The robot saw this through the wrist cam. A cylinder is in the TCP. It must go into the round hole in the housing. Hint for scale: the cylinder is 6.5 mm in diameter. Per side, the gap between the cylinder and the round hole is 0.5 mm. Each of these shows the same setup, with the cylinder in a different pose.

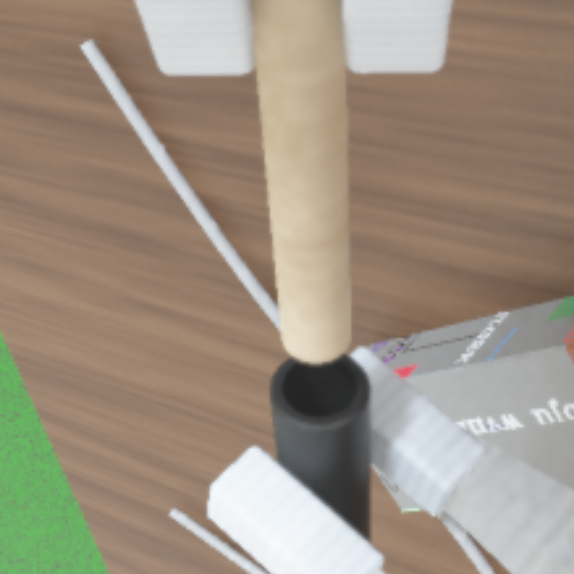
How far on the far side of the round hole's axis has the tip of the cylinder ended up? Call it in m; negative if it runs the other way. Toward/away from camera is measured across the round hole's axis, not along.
0.000

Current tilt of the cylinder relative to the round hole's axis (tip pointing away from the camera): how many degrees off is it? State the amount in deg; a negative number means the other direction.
0
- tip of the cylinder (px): [316, 335]

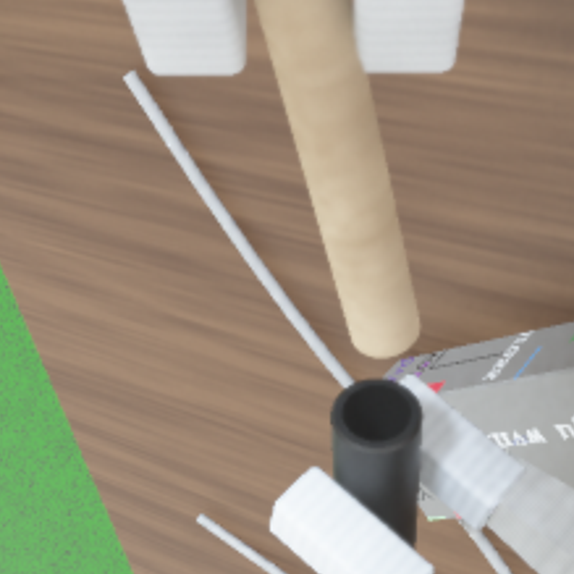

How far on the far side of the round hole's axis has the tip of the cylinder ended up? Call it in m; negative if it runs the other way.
-0.005

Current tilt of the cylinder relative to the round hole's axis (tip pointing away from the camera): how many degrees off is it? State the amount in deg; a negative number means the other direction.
1
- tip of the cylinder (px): [385, 329]

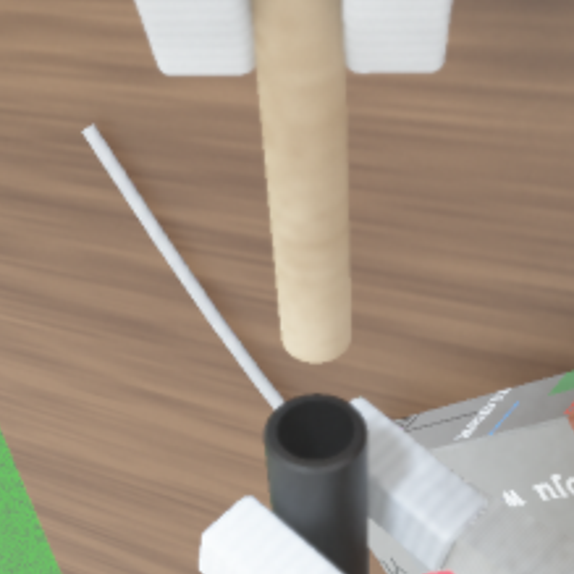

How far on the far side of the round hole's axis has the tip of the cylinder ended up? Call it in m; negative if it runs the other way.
0.005

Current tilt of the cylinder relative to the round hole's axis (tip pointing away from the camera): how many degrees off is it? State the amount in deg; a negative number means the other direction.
5
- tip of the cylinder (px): [316, 335]

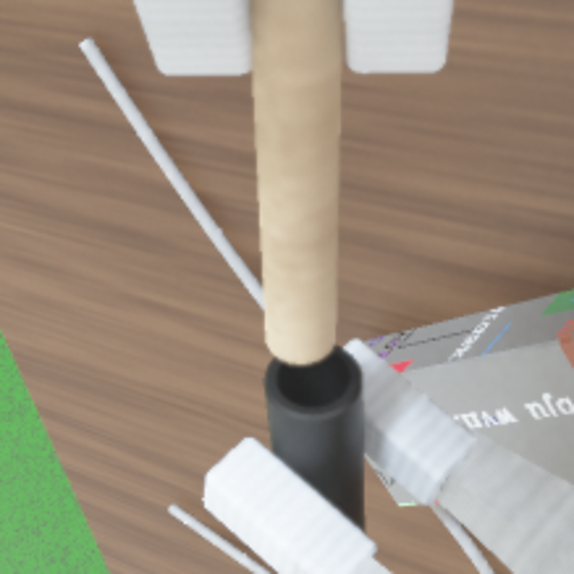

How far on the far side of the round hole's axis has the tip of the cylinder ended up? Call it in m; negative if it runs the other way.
-0.002

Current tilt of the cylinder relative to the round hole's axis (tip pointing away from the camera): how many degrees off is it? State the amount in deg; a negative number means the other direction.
0
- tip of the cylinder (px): [300, 336]
